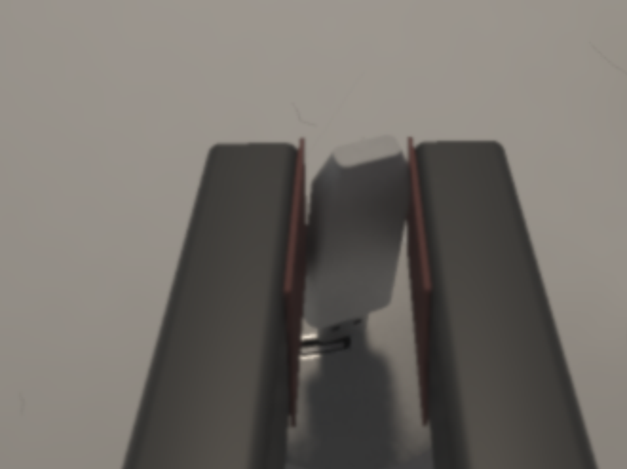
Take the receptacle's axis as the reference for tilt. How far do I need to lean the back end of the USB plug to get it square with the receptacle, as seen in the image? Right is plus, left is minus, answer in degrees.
-3°
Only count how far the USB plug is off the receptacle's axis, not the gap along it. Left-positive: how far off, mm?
-2.9 mm
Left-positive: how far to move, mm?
2.9 mm
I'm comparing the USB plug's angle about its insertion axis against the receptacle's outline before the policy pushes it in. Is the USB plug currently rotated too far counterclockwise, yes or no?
Yes.
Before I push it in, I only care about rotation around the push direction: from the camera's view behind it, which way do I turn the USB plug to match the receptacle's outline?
Clockwise
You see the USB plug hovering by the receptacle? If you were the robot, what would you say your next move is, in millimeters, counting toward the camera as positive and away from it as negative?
+2.4 mm
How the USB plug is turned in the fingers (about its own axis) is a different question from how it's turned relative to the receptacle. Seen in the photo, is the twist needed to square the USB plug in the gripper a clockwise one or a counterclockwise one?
It's a clockwise twist.
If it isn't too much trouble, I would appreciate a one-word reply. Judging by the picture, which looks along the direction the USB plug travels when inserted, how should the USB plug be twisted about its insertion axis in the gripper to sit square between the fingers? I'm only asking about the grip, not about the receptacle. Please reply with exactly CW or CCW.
CW
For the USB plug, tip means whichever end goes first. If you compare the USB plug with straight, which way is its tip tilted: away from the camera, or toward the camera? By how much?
Away from the camera, 2 degrees
